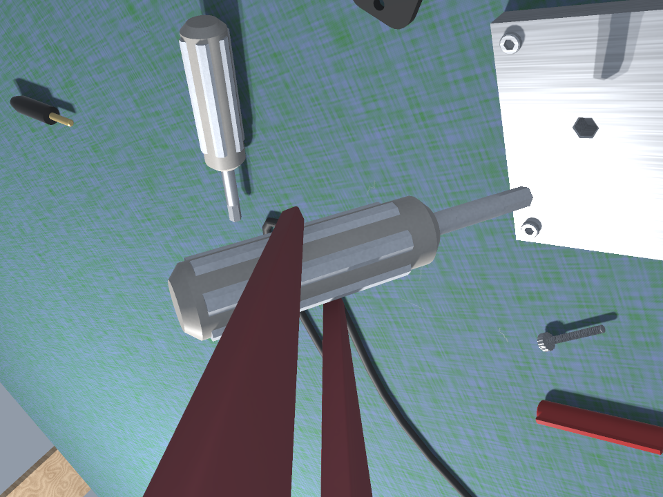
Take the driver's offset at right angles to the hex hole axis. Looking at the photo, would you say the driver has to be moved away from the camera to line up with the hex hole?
No
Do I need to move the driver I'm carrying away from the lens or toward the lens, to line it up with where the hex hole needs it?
I need to move it toward the lens.
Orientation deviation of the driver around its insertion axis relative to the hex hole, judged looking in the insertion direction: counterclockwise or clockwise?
counterclockwise
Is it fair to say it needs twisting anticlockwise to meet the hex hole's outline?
No
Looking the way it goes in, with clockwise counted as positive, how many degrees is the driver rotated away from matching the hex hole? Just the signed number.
-9
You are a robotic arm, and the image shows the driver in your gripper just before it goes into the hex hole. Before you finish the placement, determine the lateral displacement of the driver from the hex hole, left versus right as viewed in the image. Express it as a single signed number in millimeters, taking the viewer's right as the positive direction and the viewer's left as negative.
-2.2 mm
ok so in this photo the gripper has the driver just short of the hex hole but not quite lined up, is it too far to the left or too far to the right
too far to the left
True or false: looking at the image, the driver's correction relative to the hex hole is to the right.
True
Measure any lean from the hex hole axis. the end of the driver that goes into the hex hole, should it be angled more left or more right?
left
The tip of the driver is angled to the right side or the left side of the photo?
It is angled to the right side.
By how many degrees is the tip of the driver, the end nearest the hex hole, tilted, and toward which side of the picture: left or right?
29° to the right
